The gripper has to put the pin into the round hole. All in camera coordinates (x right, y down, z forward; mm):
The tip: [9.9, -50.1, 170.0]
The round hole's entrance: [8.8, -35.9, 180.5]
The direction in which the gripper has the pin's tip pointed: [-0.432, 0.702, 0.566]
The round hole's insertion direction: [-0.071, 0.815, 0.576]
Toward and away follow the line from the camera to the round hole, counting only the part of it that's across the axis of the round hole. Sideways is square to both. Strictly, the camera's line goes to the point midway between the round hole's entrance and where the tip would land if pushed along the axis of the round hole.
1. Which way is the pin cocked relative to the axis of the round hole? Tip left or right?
Left

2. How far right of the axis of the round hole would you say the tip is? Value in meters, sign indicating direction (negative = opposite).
-0.0001

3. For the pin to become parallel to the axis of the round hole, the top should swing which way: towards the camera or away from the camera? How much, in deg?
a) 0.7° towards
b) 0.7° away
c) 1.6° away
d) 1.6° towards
c
